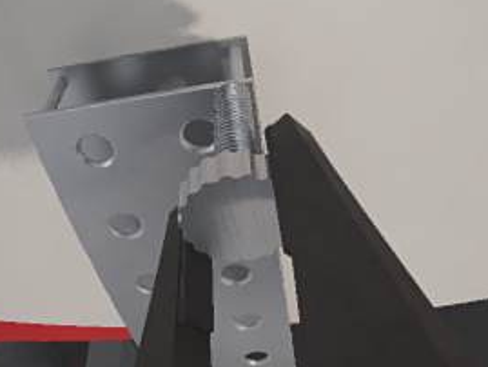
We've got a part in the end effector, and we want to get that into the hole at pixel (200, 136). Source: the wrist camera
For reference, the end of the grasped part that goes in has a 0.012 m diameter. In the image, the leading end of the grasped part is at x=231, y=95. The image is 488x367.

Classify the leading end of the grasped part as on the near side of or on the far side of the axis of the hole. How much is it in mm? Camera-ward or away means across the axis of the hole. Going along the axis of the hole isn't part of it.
near side, 17 mm
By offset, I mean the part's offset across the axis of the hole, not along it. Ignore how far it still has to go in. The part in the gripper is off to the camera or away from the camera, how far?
To the camera, 17 mm.
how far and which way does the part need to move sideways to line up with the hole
10 mm left
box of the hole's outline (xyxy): [182, 120, 219, 150]
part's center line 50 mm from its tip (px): x=238, y=201
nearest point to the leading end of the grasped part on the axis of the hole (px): x=200, y=138
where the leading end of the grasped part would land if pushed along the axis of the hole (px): x=231, y=93
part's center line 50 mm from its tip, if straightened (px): x=238, y=201
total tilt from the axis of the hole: 0 deg
